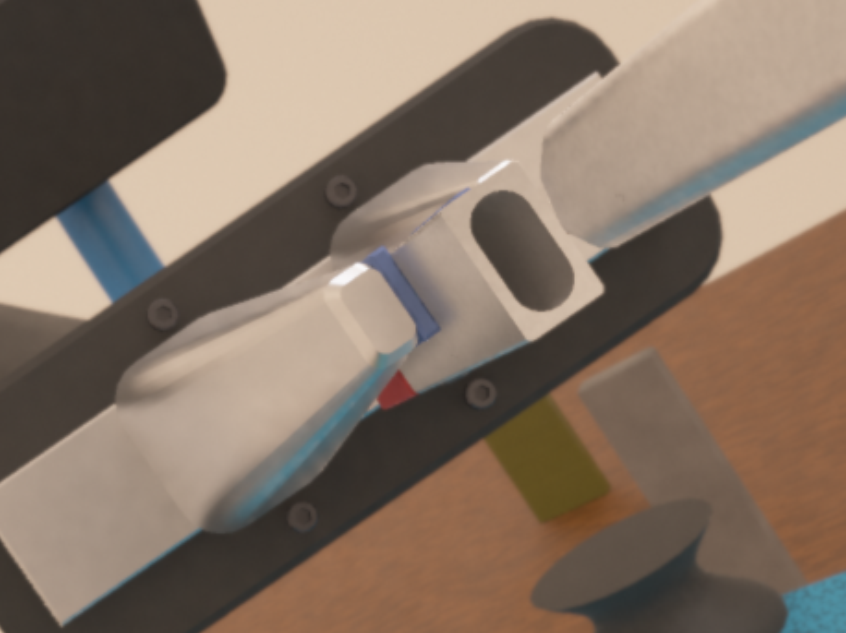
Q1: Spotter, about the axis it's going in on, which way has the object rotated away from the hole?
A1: Clockwise

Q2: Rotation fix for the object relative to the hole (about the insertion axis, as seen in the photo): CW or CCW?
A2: CCW

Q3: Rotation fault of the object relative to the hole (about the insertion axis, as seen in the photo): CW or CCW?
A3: CW

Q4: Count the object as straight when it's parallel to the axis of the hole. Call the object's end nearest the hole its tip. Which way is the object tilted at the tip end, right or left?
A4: Left

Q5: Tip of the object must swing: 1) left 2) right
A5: 2

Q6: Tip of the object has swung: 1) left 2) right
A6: 1

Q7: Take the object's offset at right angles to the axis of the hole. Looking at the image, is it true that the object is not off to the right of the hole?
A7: Yes
